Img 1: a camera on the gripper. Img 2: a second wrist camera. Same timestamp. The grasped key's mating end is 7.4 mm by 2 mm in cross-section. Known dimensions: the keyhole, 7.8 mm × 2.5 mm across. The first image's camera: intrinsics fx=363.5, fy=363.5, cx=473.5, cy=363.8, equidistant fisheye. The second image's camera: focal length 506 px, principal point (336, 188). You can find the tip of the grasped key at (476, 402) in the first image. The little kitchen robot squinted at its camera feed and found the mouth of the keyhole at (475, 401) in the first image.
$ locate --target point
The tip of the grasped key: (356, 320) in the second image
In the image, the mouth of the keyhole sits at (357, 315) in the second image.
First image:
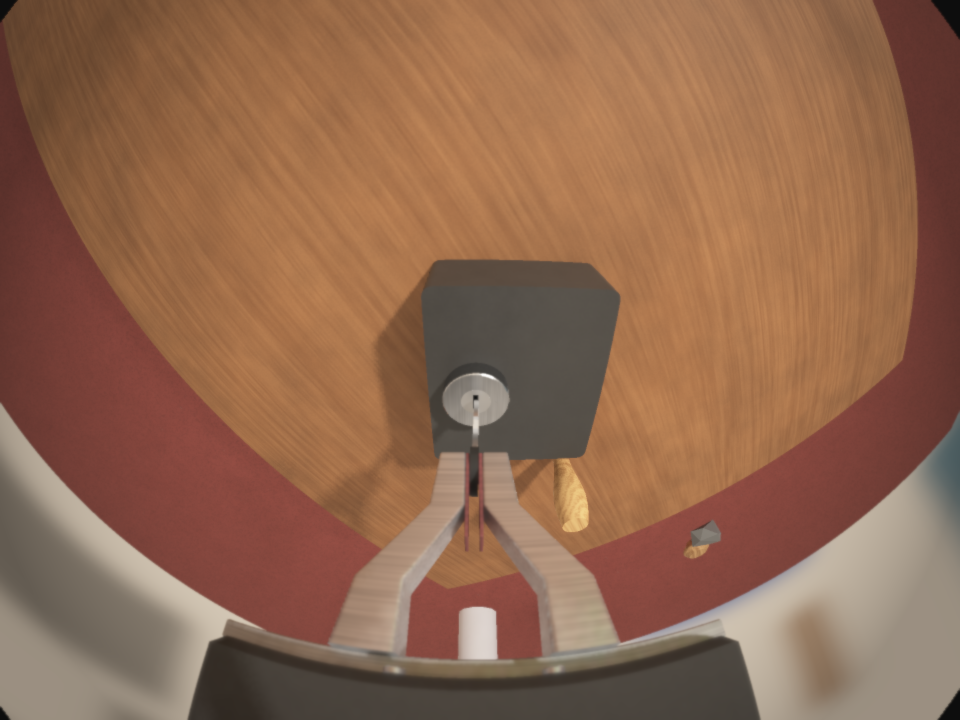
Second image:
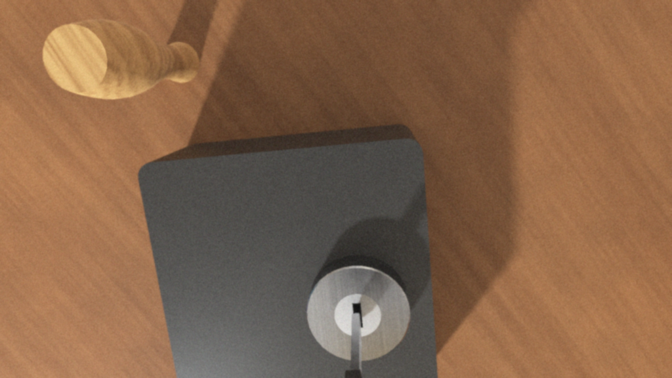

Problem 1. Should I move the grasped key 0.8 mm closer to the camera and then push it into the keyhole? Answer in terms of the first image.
No. That move goes the wrong way. Shift the grasped key 0.8 mm farther from the camera. Then push it straight in.
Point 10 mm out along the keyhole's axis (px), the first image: (476, 416)
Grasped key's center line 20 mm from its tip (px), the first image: (475, 432)
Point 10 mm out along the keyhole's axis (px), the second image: (356, 333)
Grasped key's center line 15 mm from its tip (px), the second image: (356, 348)
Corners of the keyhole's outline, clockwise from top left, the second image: (352, 303), (360, 302), (363, 327), (354, 328)
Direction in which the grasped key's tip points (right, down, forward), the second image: [0.04, -0.24, 0.97]
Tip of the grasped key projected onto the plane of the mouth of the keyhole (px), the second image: (356, 318)
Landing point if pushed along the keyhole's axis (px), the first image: (476, 400)
